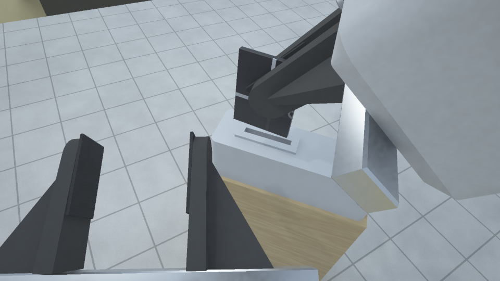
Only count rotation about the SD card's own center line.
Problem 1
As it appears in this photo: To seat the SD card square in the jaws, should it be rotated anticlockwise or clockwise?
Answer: Anticlockwise

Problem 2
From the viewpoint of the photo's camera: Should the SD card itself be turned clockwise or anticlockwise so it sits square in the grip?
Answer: Anticlockwise

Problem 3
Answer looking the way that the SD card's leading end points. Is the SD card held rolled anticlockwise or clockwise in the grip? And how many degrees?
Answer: 7° clockwise

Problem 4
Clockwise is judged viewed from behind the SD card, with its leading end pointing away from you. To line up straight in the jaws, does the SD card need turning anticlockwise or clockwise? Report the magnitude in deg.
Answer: 7° anticlockwise

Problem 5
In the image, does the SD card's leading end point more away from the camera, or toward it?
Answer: Away
